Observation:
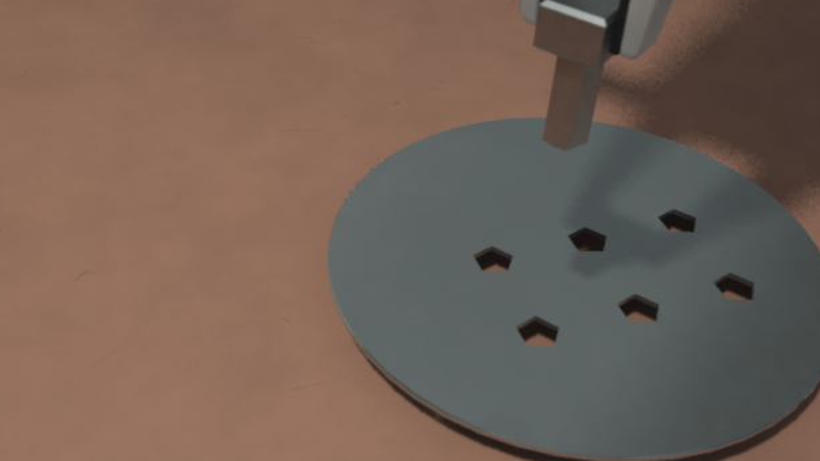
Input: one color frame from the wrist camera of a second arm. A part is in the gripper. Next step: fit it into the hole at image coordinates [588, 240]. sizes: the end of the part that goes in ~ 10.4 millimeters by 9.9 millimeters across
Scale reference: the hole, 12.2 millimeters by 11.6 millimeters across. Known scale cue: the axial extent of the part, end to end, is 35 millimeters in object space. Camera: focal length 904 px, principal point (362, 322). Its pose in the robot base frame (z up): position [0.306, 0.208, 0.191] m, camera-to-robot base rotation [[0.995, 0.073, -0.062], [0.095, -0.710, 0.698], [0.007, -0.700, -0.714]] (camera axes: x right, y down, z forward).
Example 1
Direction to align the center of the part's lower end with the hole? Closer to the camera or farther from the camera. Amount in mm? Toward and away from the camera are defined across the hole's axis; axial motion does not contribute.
Farther, 40.7 mm
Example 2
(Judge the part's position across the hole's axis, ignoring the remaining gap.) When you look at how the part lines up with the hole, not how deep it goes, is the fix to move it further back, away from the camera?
Yes
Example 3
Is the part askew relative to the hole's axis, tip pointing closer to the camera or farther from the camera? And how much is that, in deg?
0.0°
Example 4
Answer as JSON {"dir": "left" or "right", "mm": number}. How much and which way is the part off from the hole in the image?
{"dir": "left", "mm": 11.9}
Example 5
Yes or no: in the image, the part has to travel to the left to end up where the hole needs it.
No
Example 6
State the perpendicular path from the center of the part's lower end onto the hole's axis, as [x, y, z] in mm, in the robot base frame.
[19.7, 37.6, 0.0]
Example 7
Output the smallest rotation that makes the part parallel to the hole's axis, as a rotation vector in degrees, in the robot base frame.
[0, 0, 0]
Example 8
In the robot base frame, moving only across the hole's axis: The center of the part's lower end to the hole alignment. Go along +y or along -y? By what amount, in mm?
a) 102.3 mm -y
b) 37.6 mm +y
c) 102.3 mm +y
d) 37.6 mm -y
b
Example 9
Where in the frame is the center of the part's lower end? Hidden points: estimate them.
(563, 139)
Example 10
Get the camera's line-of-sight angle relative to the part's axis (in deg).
56.9°
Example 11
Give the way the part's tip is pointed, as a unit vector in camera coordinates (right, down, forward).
[-0.01, 0.70, 0.71]
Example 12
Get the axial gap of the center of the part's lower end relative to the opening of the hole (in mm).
60.5 mm
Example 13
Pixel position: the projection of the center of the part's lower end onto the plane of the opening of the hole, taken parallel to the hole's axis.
(527, 322)
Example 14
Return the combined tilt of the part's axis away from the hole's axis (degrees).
0.0°
